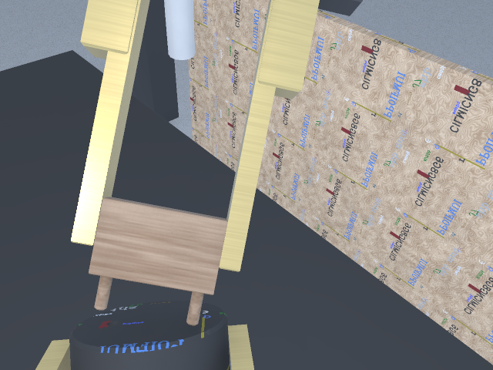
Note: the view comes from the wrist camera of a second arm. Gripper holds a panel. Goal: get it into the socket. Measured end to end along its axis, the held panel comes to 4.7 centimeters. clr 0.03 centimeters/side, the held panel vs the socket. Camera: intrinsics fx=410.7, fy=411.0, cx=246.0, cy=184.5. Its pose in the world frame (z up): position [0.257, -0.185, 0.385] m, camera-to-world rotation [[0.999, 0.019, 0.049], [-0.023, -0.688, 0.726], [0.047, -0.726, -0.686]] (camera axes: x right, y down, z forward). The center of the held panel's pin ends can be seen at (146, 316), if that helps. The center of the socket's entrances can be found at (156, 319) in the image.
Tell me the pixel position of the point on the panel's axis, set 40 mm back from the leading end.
(164, 225)

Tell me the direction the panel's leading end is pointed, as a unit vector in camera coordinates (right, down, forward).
[-0.19, 0.98, 0.00]

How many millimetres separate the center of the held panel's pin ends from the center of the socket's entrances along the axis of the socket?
6.4 mm

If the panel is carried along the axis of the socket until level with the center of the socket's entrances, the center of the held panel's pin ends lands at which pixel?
(147, 331)

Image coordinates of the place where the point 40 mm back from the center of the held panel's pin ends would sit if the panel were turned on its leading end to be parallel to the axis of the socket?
(141, 223)

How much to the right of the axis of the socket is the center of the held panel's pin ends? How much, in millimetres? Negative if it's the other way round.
-4.1

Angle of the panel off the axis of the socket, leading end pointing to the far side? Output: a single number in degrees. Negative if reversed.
4.4

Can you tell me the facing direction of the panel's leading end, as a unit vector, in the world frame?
[-0.17, -0.67, -0.72]

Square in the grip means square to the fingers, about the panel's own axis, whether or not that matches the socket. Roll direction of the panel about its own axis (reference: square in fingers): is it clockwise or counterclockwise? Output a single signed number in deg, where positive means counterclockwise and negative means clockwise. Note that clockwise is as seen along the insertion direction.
0.0

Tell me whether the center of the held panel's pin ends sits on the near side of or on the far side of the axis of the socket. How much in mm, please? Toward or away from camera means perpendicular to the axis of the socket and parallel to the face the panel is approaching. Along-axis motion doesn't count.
near side, 15.5 mm

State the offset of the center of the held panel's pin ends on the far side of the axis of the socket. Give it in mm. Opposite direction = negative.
-15.5

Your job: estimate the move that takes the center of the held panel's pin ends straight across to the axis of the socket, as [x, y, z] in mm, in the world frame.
[1.1, 11.4, -11.1]

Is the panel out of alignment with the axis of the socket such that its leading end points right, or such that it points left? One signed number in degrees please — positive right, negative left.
-13.7

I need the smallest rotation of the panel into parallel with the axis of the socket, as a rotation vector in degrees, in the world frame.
[-2, -10, 10]

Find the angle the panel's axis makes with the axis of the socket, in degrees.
14.3 degrees
